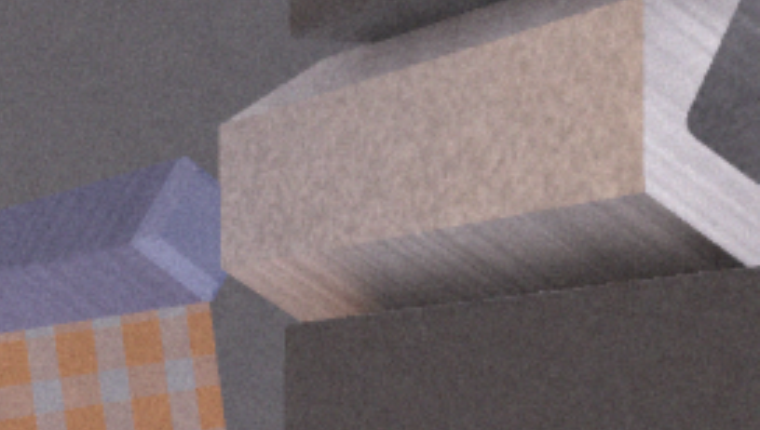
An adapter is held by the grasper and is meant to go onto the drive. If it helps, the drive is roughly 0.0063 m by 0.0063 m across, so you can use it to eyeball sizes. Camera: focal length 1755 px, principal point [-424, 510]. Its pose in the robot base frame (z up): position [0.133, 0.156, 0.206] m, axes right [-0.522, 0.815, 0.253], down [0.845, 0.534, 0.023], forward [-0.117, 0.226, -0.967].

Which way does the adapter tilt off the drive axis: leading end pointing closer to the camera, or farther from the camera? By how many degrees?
0 degrees

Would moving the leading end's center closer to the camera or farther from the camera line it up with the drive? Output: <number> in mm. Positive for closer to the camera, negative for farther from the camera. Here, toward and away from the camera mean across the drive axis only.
-0.1

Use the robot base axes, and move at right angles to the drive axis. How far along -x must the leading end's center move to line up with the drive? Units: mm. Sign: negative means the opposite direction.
0.0

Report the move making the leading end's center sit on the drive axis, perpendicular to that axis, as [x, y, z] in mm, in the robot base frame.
[0.0, 0.1, 0.0]

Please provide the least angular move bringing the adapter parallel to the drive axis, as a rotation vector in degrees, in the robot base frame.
[0, 0, 0]

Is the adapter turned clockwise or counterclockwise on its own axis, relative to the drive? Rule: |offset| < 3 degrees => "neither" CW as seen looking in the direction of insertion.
counterclockwise

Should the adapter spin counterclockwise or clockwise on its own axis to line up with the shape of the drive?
clockwise

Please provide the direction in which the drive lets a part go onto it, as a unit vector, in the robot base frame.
[0.00, 0.00, -1.00]

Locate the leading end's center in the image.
[321, 199]

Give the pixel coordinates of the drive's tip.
[206, 227]

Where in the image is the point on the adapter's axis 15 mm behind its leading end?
[549, 148]

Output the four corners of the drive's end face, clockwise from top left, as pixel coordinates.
[194, 163], [260, 215], [217, 290], [150, 238]

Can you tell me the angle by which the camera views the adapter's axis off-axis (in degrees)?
38

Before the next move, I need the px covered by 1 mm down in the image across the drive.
17.3

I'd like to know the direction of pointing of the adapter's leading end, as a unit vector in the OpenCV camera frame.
[-0.25, -0.02, 0.97]

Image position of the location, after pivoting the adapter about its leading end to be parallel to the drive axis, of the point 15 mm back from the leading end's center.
[548, 148]

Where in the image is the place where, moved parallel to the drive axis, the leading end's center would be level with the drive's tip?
[204, 225]

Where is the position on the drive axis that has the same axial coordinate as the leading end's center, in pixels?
[323, 201]
